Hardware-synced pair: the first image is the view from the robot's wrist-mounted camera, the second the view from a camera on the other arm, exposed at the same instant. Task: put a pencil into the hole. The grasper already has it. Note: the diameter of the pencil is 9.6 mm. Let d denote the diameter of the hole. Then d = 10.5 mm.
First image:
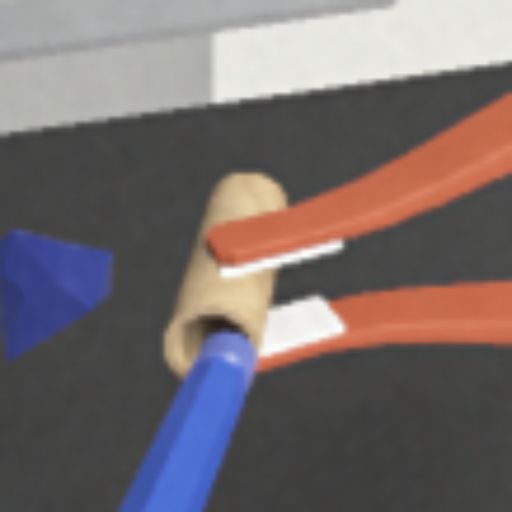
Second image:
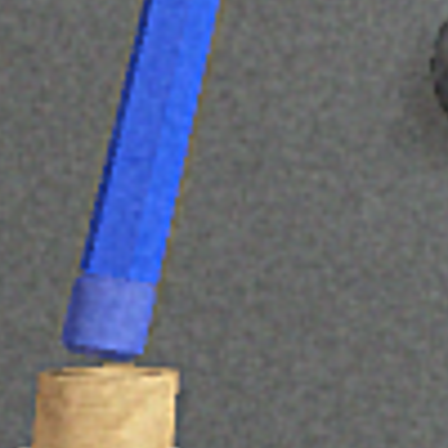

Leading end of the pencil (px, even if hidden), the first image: [229, 357]
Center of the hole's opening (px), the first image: [212, 347]
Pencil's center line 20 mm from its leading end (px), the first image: [201, 420]
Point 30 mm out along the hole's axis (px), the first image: [180, 472]
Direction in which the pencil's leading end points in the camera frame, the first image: [0.03, -0.18, 0.98]
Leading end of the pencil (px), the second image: [99, 355]
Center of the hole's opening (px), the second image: [109, 372]
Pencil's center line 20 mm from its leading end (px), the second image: [139, 181]
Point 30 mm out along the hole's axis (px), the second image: [128, 116]
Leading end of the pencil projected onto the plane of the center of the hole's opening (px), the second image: [98, 374]
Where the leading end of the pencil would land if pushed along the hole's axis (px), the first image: [230, 349]

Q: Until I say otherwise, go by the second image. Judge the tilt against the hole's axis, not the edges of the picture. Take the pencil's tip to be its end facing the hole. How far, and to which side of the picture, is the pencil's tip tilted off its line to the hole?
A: 9° to the left

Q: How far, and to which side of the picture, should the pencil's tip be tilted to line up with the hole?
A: 9° to the right

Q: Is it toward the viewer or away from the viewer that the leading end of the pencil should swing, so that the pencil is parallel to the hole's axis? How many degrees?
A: Away, 1°

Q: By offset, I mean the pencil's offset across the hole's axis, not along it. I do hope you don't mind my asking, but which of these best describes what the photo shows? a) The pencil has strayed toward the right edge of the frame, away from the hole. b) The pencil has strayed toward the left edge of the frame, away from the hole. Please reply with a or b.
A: b

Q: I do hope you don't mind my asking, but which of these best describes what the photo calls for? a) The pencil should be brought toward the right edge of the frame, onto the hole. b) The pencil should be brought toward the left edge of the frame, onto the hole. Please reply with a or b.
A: a

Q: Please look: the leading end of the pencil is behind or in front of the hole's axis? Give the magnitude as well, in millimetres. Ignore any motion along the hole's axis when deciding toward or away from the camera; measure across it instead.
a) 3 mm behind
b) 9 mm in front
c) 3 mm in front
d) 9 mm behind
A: c

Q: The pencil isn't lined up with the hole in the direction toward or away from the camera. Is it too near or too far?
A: Too near

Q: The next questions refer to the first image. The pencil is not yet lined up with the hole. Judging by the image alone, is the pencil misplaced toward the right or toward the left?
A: Toward the right

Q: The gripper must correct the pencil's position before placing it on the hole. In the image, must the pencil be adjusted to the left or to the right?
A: To the left
